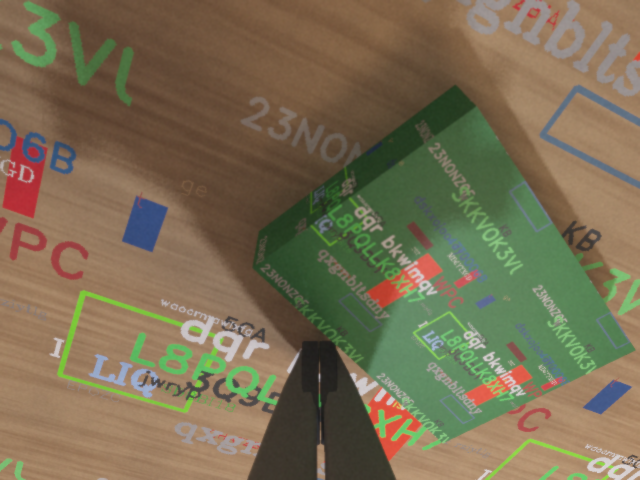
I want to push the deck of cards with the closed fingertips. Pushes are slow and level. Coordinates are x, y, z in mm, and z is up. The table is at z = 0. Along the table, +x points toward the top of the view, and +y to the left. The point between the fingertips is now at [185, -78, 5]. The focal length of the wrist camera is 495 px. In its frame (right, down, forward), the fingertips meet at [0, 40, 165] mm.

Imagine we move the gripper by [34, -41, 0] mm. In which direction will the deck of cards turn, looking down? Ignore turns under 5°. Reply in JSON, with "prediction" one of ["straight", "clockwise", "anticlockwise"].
{"prediction": "straight"}

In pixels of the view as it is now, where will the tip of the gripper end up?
[456, 277]
